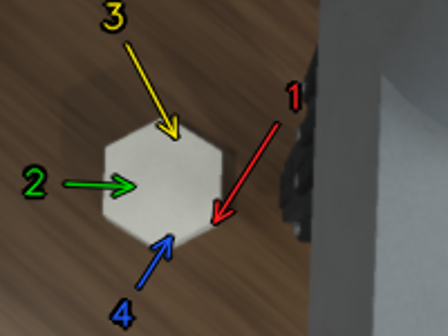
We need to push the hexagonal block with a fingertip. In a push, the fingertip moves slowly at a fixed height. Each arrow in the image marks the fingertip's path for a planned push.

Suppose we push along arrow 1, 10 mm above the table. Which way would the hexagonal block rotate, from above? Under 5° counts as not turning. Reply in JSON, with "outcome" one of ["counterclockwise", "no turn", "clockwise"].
{"outcome": "clockwise"}
